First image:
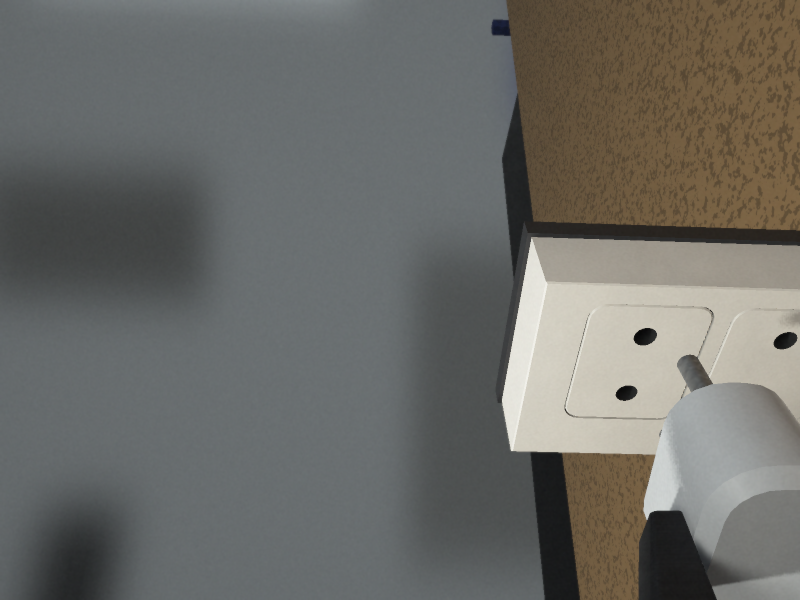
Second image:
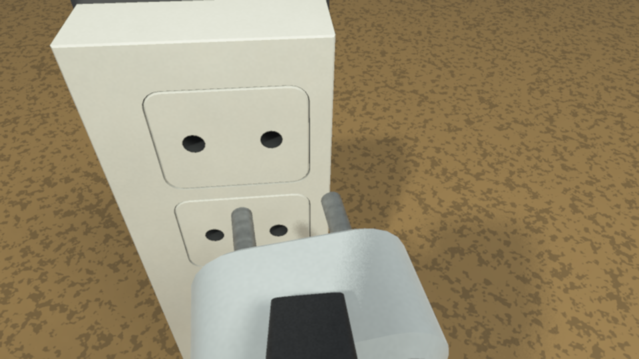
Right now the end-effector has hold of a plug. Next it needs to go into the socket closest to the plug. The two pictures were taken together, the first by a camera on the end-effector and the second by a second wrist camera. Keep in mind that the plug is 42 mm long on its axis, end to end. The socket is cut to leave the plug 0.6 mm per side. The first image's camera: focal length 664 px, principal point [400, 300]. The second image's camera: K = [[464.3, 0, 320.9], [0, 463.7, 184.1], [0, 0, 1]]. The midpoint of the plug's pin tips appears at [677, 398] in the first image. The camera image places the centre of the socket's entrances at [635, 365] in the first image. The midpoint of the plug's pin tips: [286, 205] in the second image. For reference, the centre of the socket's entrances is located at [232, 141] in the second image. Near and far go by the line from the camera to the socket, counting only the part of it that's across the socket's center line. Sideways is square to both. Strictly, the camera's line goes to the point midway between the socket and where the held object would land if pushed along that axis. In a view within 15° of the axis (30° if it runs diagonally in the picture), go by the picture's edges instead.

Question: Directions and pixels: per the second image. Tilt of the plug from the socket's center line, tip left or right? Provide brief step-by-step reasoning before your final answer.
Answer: Tip at [286, 205]
20 mm back along its center line: [302, 281]
If it were straight, that would be at [292, 285]
The difference has a component of 10.1 px right
At about 5.54 px/mm, that's 10.1 / 5.54 = 1.8 mm
Its back end leans asin(1.8 / 20) = 5° that way, so its tip points left
Answer: Left
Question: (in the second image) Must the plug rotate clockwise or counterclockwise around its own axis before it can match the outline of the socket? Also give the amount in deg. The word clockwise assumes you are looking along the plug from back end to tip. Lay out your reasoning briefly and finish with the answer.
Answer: Across its tip, its midline runs from [231, 214] to [339, 196]
Matched to the socket, that would run from [231, 212] to [339, 198]
So it's rolled about 3° counterclockwise
Answer: 3° clockwise
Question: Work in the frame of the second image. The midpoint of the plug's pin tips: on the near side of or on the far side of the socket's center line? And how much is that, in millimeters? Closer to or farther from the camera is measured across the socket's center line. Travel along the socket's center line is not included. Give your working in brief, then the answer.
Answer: The second image: tip at [286, 205], socket at [232, 141]
The first image: tip at [677, 398], socket at [635, 365]
Let g be the gap along the axis, d the offset away from the second image's camera, and s the offset to the right in the second image
s ≈ 11.9 mm
In the second image it looks 12.6 mm out along the axis: 0.62 g + 0.78 d - 0.06 s = 12.6
In the first image it looks 5.2 mm across the axis (right is positive): 0.82 d + 0.57 s = 5.2
Solving: g = 23.9 mm, d = -1.9 mm
Answer: 1.9 mm to the near side
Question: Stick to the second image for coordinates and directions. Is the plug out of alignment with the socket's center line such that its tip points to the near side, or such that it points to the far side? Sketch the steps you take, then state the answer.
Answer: Tip at [286, 205]
20 mm back along its center line: [302, 281]
If it were straight, that would be at [292, 285]
The difference has a component of 3.5 px to the near side
At about 3.21 px/mm, that's 3.5 / 3.21 = 1.1 mm
Its back end leans asin(1.1 / 20) = 3° that way, so its tip points to the far side
Answer: Far side
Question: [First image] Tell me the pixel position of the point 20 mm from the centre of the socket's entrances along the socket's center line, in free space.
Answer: [661, 424]
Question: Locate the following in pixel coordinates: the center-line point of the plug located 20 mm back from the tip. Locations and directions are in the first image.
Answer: [711, 466]
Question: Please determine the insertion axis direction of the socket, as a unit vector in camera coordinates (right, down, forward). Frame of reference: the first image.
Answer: [0.00, -0.59, 0.81]
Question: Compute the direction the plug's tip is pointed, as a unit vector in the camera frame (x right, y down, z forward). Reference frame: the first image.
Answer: [0.04, -0.51, 0.86]
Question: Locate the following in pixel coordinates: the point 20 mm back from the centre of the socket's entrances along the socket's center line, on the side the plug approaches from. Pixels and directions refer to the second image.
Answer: [230, 199]
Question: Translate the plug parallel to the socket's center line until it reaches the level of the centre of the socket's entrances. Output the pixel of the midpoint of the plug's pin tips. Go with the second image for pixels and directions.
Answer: [281, 135]
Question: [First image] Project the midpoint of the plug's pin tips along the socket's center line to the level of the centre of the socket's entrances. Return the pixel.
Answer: [643, 328]
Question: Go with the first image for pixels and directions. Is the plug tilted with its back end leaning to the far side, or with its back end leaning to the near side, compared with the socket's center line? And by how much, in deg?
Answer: 6° to the near side
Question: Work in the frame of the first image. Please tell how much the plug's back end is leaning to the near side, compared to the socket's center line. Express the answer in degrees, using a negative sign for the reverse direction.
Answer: 6
